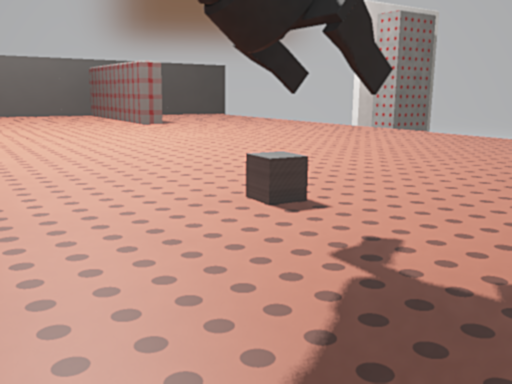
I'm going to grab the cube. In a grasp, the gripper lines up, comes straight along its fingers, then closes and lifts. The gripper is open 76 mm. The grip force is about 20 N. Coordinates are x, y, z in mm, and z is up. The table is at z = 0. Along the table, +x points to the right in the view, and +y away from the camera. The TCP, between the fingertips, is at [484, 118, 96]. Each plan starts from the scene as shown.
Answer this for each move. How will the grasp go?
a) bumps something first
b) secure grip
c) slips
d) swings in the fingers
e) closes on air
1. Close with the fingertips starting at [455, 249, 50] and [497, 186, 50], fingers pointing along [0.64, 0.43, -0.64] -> e
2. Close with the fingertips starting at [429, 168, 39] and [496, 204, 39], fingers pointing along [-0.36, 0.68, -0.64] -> e
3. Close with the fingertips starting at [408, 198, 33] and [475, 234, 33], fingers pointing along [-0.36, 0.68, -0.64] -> b
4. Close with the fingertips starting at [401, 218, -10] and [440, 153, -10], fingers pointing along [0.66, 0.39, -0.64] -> a
